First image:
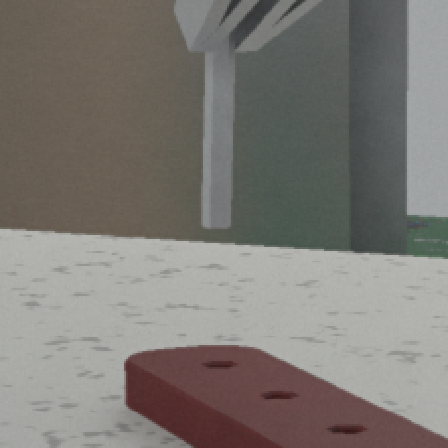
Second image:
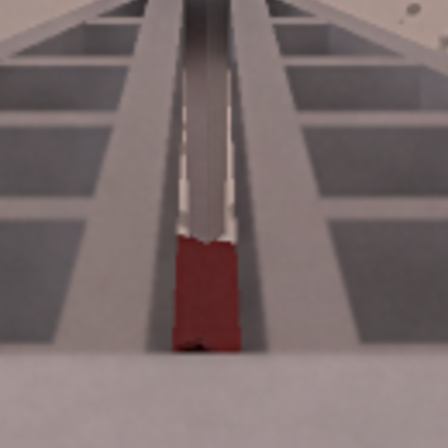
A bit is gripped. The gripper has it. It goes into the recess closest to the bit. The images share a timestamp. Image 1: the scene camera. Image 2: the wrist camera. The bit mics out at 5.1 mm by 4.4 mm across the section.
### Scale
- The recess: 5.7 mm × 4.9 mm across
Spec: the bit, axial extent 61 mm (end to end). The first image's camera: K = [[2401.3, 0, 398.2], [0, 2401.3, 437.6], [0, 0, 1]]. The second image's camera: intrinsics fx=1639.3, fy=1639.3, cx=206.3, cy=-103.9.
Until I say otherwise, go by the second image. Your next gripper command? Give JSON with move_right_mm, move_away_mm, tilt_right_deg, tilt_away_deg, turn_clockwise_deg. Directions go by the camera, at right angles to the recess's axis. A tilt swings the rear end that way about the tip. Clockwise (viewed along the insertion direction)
{"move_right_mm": -2.4, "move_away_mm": -3.7, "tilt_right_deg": -2, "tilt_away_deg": 1, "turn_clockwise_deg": 13}
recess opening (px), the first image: (220, 364)
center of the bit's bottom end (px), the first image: (216, 227)
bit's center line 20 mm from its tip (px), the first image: (218, 114)
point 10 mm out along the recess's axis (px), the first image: (219, 309)
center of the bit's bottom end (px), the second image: (206, 226)
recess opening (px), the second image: (196, 361)
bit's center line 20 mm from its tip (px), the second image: (206, 123)
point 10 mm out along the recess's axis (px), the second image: (193, 319)
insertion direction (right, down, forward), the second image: [0.03, 0.71, 0.70]
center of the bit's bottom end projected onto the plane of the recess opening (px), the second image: (213, 334)
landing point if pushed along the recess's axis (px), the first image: (218, 359)
